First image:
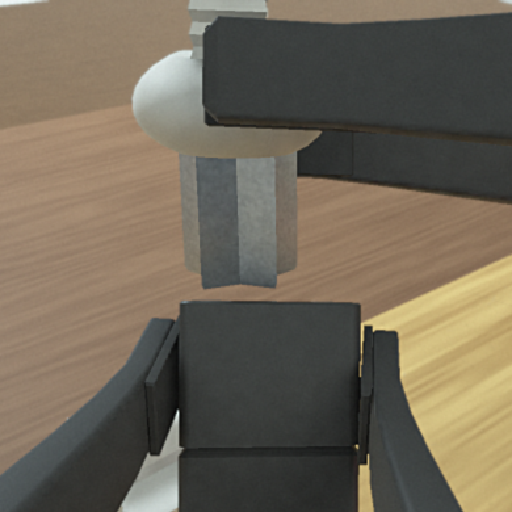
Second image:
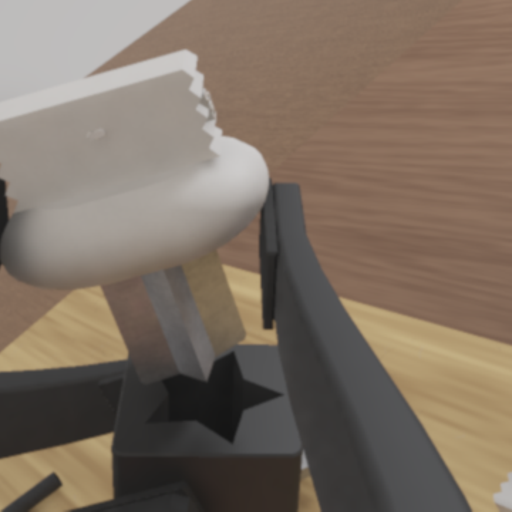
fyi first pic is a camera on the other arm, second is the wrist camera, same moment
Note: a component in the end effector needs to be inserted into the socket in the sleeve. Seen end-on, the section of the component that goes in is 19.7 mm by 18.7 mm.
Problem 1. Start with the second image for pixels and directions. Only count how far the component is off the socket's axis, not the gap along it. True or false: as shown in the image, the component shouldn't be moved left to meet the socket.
True

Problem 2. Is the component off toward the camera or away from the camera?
away from the camera

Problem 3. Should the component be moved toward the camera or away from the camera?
toward the camera

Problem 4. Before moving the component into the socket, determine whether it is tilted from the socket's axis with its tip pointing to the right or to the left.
right

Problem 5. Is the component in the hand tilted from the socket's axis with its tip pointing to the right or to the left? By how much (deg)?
right, 18°

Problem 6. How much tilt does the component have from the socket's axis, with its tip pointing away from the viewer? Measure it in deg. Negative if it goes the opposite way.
-2

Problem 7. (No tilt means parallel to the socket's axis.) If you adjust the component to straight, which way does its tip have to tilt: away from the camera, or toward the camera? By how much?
Away from the camera, 2 degrees

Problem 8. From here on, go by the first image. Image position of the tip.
(241, 275)

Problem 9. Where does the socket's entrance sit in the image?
(272, 301)

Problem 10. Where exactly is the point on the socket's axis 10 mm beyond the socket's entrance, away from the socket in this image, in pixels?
(273, 245)

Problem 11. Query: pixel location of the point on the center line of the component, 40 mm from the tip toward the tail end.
(233, 33)

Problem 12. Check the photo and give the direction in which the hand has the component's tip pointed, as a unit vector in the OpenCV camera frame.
[-0.03, 0.94, 0.33]

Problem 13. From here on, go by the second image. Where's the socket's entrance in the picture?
(210, 393)

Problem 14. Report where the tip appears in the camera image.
(191, 353)

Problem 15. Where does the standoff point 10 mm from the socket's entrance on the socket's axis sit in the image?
(211, 346)

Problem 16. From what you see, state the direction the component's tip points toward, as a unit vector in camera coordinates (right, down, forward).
[0.26, 0.87, 0.41]

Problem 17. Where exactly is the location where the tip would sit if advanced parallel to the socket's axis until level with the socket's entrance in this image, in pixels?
(191, 373)

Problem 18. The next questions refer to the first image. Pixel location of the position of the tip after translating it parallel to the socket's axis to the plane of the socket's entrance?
(241, 301)
